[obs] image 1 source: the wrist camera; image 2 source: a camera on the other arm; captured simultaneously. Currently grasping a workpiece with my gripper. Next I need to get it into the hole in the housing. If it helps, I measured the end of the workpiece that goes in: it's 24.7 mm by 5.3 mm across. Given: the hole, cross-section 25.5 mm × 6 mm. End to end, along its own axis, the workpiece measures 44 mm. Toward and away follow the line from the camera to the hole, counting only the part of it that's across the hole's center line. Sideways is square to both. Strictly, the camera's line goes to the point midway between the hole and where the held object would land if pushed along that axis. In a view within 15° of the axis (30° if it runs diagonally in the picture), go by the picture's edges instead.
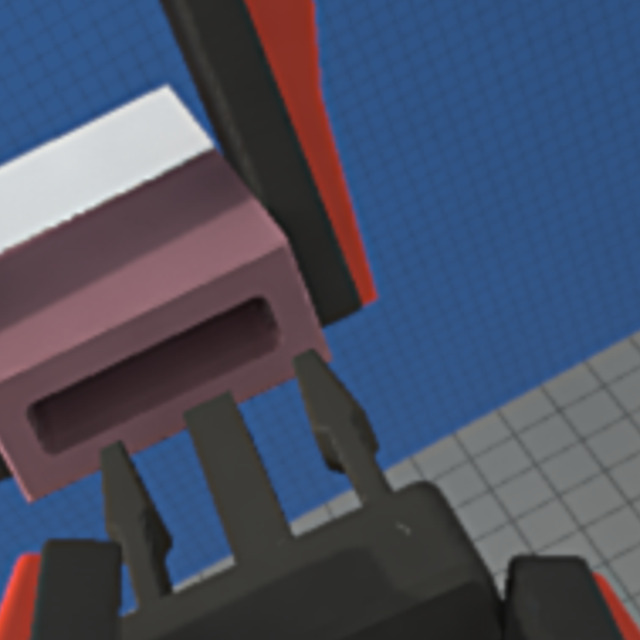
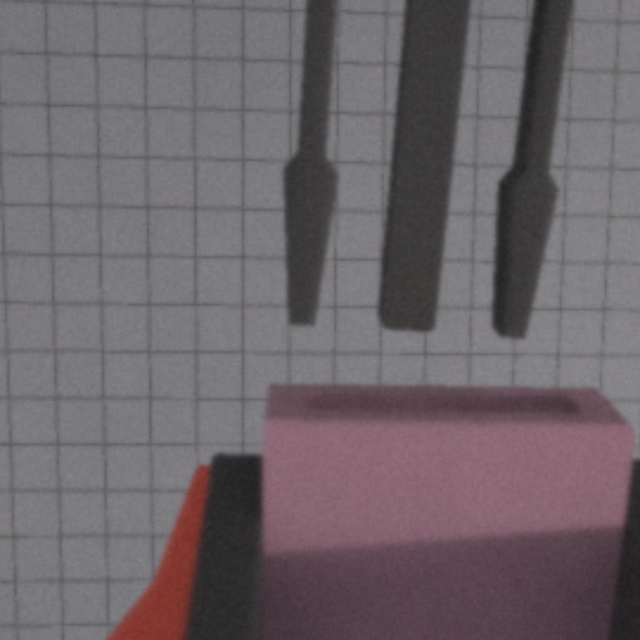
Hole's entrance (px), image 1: (154, 376)
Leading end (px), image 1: (215, 421)
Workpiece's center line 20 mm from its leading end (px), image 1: (256, 525)
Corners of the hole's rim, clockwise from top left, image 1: (21, 408), (264, 291), (286, 345), (48, 459)
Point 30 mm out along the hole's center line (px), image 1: (223, 522)
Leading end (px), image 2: (405, 326)
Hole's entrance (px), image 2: (441, 402)
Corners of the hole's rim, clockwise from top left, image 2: (305, 392), (570, 396), (584, 413), (305, 409)
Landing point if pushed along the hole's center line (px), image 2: (401, 391)
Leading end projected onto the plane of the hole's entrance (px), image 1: (201, 394)
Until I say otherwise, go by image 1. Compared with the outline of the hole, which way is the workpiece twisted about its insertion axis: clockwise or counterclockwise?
It's twisted counterclockwise.
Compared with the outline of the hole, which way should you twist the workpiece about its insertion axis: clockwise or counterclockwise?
Twist it clockwise.
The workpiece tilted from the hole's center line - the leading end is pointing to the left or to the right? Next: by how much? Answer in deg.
3 degrees right
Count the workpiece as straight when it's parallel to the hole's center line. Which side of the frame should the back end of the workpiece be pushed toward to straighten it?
Right
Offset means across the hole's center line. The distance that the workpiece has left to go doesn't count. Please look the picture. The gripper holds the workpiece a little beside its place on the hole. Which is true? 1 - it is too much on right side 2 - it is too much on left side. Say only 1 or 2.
1
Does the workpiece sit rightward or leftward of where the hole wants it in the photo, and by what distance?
Rightward, 3.3 mm
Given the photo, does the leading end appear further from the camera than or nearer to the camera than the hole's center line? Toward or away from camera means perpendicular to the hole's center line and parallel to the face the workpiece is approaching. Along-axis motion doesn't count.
Further
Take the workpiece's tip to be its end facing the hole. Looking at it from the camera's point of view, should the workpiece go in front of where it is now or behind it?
front
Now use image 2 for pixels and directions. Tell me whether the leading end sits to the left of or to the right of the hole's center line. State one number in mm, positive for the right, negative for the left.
-3.8
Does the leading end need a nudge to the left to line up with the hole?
No
